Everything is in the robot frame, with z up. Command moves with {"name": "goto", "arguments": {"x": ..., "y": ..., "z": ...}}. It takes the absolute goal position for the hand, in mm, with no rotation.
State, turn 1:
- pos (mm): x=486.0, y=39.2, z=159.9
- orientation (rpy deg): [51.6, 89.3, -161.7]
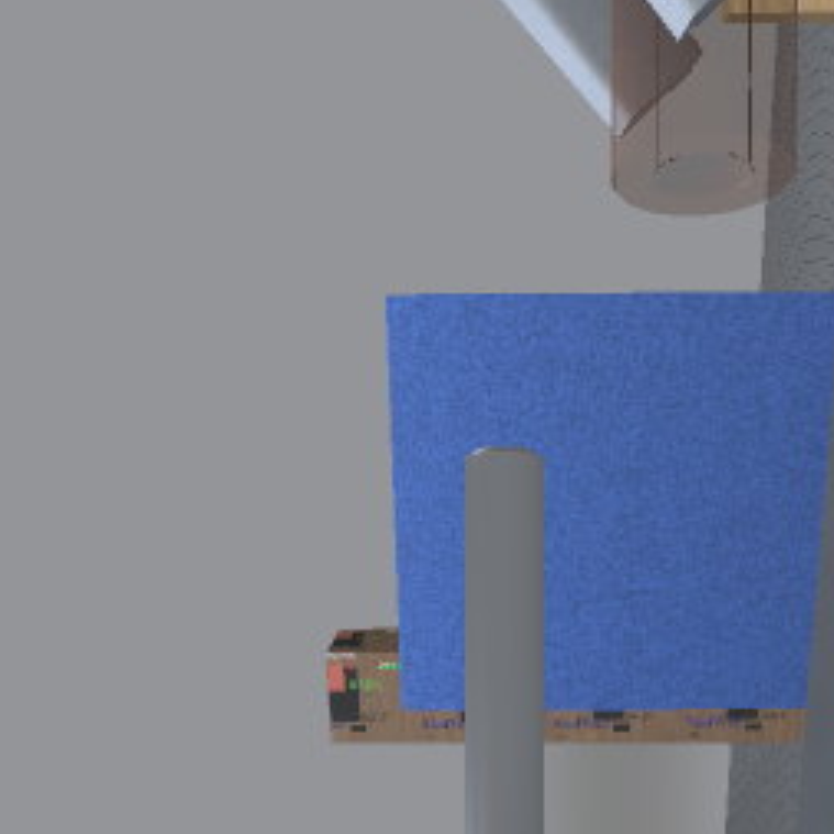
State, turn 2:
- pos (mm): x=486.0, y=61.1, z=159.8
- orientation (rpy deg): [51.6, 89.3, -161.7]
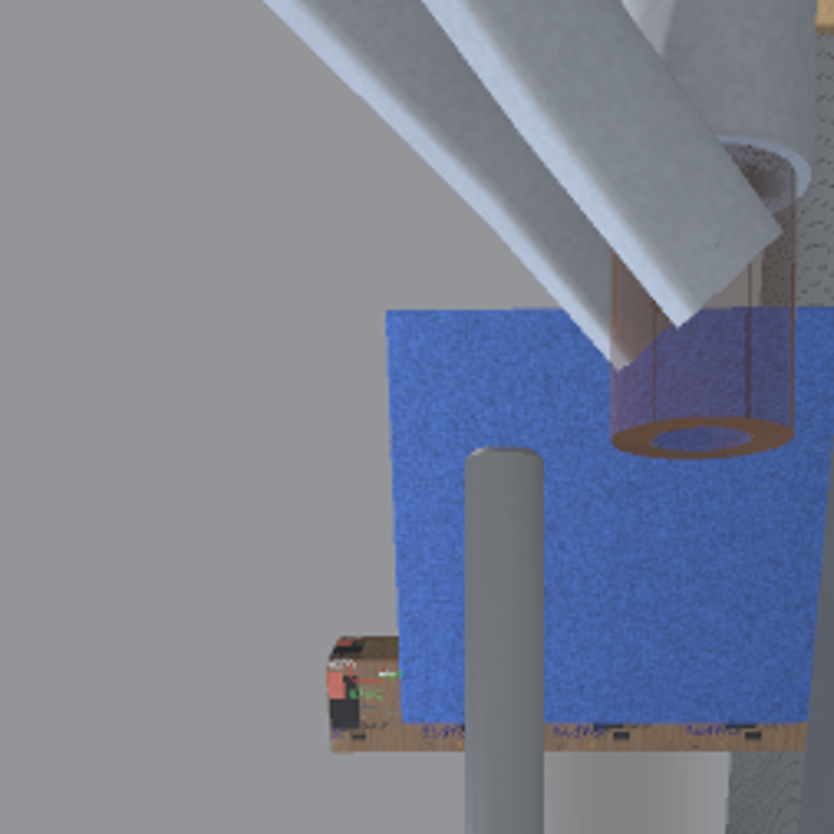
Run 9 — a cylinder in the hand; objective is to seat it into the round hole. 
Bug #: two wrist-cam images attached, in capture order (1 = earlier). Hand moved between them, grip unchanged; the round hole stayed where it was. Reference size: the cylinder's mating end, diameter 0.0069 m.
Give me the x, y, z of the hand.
x=486.0, y=61.1, z=159.8
